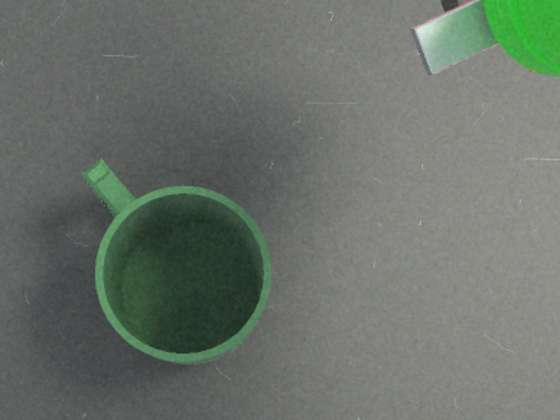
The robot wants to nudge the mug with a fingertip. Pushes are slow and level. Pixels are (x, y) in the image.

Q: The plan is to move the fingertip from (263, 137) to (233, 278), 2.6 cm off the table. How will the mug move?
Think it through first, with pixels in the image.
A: In the image, it goes mostly down.
The center of mass is at (179, 274).
The push's line passes right of the center of mass.
Pushing down, right of the center of mass, turns it clockwise.
Answer: It slides, and turns clockwise by about 55° (seen from above).
